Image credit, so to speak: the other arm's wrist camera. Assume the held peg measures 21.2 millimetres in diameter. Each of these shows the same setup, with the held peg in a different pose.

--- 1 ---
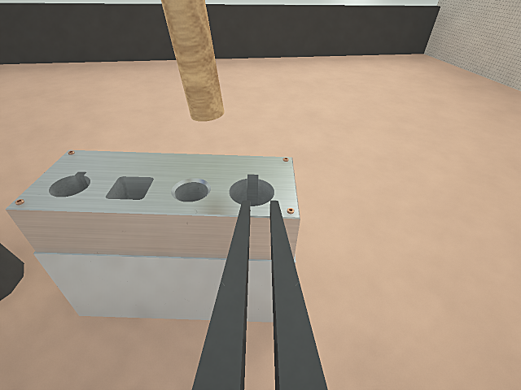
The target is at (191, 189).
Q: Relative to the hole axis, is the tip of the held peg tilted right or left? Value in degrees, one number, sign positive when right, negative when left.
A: 6.4

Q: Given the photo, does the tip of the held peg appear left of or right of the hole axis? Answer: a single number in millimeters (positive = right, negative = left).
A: 16.2

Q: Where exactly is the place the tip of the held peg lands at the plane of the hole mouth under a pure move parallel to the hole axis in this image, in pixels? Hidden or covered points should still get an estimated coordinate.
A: (212, 167)

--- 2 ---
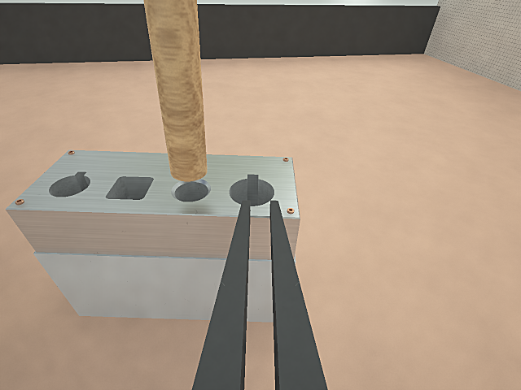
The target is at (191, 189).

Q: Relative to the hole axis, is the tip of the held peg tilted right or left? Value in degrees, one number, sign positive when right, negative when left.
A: -2.4

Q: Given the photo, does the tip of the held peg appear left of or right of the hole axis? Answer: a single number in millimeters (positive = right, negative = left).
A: 0.5

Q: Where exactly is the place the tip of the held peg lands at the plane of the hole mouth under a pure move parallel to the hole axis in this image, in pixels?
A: (192, 194)

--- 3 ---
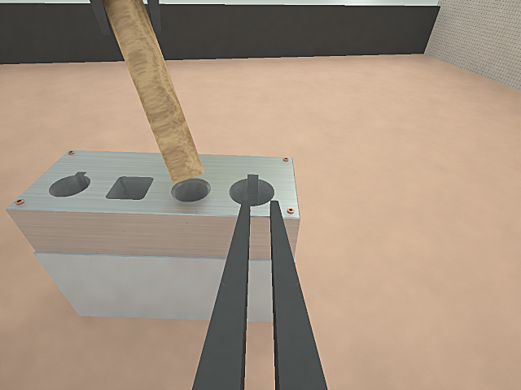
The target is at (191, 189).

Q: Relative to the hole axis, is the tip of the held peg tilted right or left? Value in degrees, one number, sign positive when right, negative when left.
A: 11.1

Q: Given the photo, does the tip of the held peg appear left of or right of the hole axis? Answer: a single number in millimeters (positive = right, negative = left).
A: -0.3

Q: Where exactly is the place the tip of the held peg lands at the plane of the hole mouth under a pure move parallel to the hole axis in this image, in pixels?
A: (190, 186)

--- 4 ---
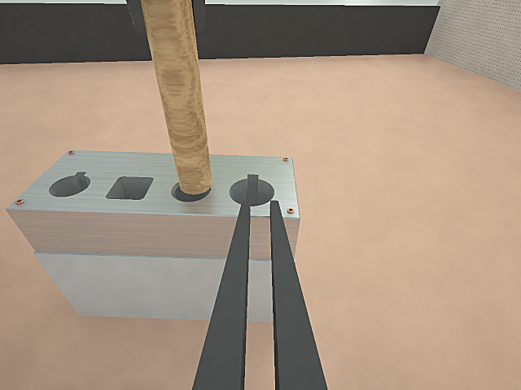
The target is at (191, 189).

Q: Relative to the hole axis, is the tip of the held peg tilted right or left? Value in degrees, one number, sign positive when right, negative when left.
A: 0.9

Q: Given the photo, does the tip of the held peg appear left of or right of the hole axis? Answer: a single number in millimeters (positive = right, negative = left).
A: 3.7

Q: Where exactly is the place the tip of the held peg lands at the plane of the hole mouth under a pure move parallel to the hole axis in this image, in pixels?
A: (196, 185)

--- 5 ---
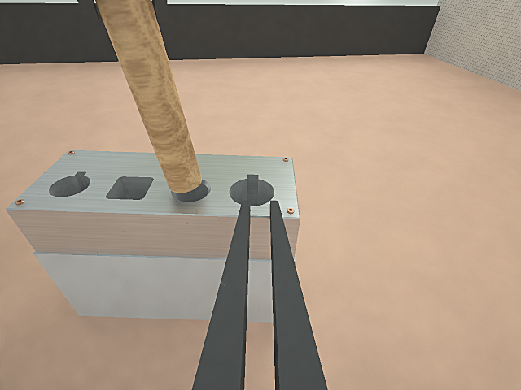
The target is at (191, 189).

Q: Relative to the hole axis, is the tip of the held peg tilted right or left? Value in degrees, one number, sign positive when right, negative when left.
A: 7.0

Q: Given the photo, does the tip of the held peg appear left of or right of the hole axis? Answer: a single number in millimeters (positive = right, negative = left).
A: -2.8

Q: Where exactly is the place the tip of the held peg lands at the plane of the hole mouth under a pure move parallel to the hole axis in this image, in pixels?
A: (186, 190)

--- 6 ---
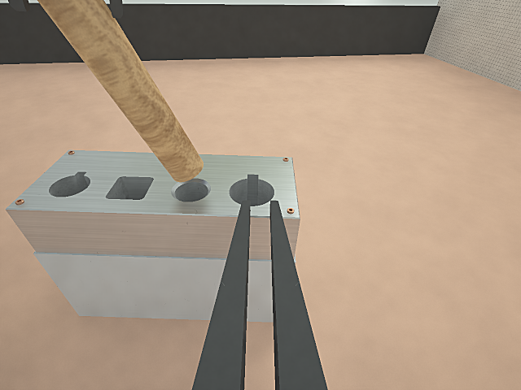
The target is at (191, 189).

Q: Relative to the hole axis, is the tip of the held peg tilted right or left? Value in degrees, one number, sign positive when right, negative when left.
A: 20.8

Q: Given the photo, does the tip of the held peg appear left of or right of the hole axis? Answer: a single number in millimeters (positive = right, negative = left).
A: 0.0

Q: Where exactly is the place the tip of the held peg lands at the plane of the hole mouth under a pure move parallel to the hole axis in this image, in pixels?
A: (190, 187)
